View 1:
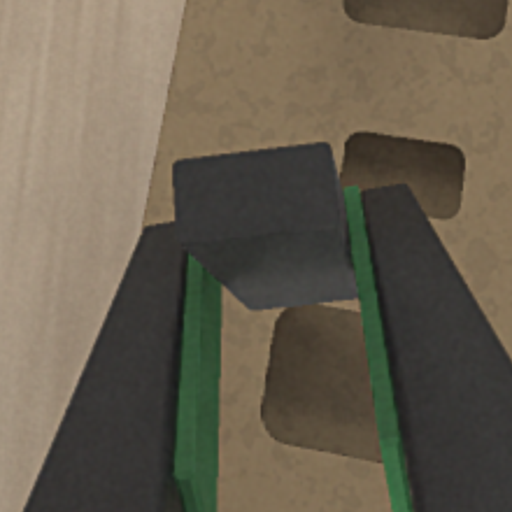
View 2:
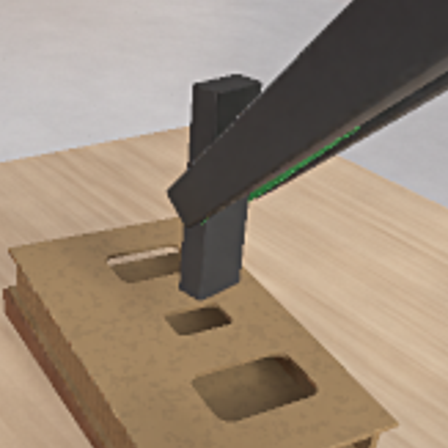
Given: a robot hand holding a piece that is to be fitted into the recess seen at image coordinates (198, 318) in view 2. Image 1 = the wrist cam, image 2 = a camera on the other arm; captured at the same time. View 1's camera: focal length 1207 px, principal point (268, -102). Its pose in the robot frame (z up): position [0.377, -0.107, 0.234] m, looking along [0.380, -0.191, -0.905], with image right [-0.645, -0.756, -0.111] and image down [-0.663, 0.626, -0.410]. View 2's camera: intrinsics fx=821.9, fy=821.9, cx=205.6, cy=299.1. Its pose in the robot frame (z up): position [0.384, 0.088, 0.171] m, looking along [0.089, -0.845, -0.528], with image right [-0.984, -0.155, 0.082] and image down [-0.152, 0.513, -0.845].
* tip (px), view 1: (301, 273)
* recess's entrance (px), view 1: (401, 174)
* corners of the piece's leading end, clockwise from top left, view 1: (241, 249), (354, 236), (362, 298), (247, 312)
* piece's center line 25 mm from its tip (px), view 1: (285, 245)
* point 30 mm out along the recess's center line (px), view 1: (397, 149)
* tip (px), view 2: (209, 286)
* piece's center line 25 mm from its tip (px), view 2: (216, 205)
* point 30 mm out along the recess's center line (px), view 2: (209, 240)
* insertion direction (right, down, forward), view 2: [-0.12, 0.80, 0.58]
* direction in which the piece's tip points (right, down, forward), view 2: [-0.08, 0.85, 0.52]
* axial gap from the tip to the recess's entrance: 29.1 mm
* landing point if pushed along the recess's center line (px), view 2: (197, 364)
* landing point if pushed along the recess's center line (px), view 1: (318, 281)
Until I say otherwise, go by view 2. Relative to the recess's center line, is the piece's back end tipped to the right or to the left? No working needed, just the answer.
left
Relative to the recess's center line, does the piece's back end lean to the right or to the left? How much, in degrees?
3 deg left
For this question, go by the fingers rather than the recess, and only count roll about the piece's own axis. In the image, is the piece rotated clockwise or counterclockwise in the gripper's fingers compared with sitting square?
clockwise
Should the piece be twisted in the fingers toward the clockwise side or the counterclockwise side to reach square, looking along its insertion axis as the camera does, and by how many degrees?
the counterclockwise side, 2 degrees
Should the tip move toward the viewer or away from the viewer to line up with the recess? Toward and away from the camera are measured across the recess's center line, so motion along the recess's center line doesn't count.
away
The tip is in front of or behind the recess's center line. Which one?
in front
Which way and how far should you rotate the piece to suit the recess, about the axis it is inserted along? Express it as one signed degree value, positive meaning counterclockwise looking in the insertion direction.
-16°
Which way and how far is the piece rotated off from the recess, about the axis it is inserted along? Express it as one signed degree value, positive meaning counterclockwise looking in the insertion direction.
+16°
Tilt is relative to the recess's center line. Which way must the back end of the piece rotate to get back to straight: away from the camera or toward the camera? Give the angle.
Toward the camera, 5°
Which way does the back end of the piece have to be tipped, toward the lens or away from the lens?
Toward the lens
